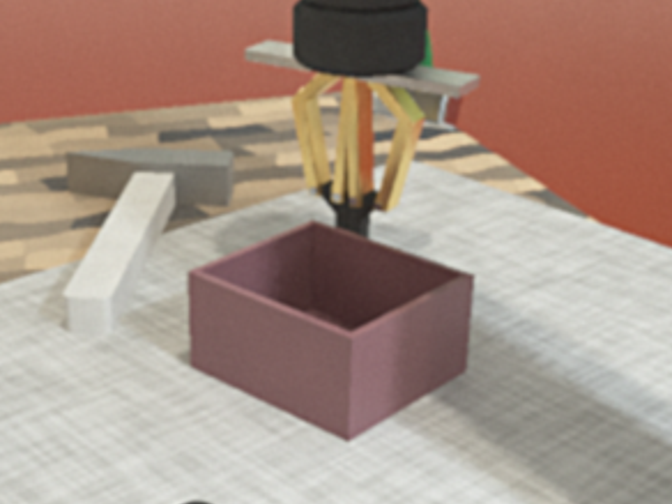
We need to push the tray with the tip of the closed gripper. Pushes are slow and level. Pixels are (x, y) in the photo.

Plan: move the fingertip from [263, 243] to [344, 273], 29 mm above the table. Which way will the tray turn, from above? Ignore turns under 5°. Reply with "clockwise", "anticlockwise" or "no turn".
clockwise
